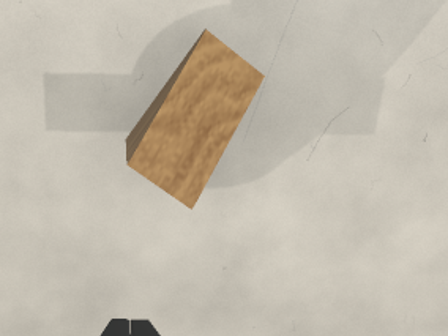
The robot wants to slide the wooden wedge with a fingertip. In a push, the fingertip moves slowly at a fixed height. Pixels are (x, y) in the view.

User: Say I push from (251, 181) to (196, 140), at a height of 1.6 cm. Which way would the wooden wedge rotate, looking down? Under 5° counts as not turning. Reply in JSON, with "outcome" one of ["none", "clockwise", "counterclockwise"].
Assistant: {"outcome": "none"}
